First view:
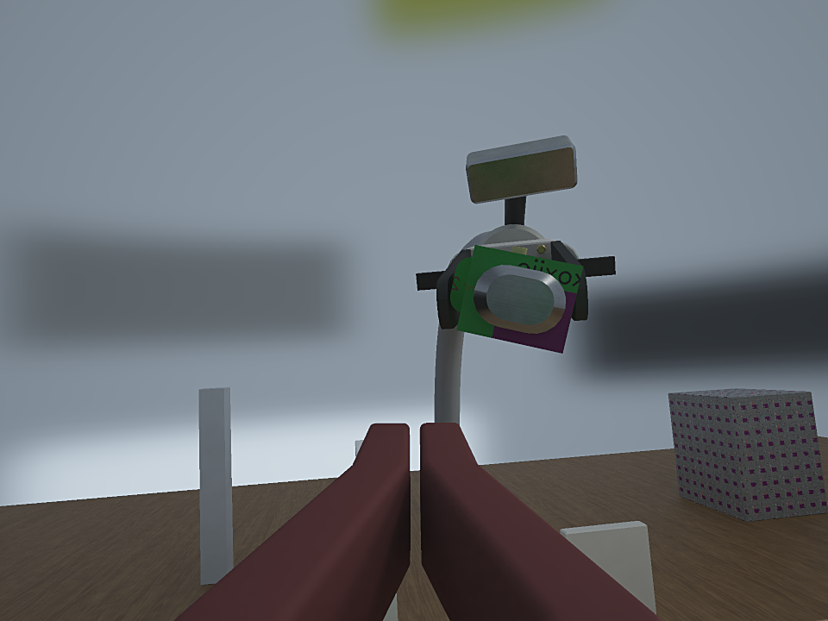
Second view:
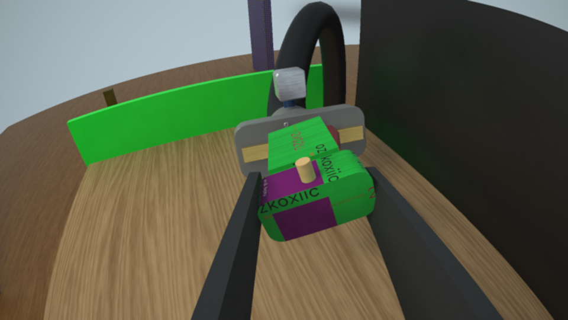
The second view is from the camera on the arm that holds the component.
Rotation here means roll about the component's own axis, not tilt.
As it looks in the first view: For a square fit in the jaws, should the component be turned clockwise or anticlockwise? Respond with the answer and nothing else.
Anticlockwise
